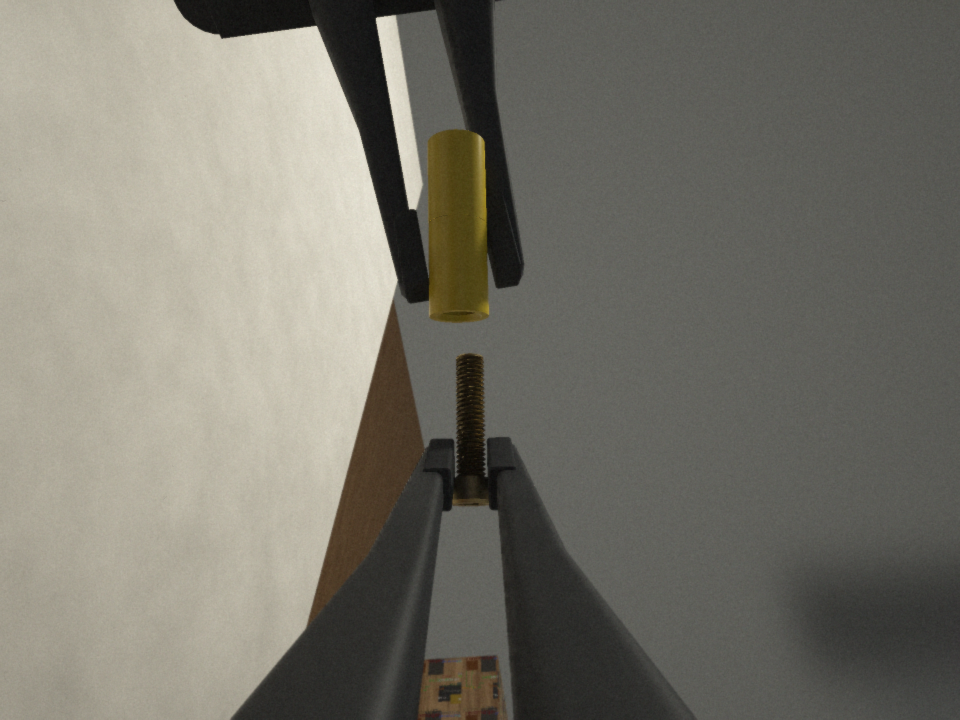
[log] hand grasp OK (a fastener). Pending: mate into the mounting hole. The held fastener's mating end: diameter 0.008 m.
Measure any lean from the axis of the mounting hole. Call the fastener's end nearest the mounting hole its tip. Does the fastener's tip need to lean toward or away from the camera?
It needs to lean toward the camera.
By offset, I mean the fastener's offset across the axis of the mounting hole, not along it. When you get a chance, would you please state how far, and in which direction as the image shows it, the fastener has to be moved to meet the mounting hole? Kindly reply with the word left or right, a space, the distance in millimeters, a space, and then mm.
left 3 mm
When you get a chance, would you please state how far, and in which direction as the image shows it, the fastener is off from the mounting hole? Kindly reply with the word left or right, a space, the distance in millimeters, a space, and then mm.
right 3 mm
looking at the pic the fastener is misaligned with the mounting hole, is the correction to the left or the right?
to the left
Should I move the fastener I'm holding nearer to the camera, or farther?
I should move it nearer.
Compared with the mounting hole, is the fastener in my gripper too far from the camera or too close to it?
It's too far from the camera.
